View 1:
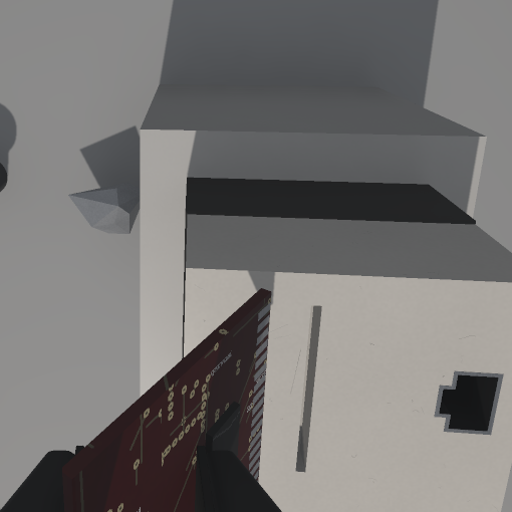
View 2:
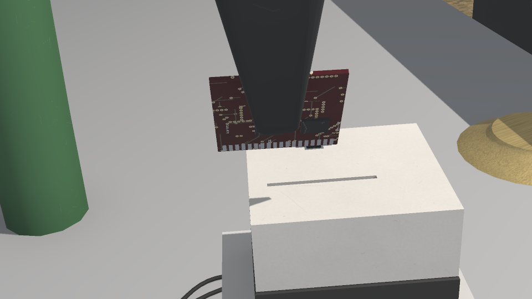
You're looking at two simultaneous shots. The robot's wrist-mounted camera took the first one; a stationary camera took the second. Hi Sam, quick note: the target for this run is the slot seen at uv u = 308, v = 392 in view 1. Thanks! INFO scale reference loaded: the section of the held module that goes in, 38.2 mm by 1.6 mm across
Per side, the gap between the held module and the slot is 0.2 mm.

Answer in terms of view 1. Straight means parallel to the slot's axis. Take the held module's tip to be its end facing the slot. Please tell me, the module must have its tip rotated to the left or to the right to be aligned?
To the left.
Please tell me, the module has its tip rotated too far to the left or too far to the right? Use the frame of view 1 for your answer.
Too far to the right.
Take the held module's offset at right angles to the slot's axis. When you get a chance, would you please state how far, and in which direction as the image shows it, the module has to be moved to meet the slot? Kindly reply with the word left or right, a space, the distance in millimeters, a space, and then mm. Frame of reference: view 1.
right 8 mm
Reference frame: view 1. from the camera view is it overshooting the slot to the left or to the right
to the left
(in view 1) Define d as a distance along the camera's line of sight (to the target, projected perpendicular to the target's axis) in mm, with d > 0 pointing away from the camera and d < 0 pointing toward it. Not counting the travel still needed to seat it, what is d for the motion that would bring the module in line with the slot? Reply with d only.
18
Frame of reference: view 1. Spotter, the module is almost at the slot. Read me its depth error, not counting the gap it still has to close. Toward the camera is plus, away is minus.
+18 mm
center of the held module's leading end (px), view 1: [259, 400]
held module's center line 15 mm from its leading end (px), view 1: [207, 464]
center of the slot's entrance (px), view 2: [322, 180]
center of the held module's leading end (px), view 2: [277, 146]
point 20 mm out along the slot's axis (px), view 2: [320, 129]
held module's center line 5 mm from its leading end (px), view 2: [277, 138]
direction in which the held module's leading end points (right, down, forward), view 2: [0.00, 0.49, 0.87]
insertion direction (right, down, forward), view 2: [0.06, 0.89, 0.46]
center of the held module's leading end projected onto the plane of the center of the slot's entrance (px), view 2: [280, 203]
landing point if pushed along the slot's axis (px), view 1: [246, 320]
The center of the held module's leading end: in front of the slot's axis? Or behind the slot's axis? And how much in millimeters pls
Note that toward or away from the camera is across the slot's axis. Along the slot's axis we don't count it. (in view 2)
14 mm in front
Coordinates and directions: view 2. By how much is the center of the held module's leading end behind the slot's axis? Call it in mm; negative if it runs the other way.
-14
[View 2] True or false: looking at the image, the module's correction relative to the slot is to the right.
True
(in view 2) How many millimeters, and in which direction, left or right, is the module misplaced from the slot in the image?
14 mm, left
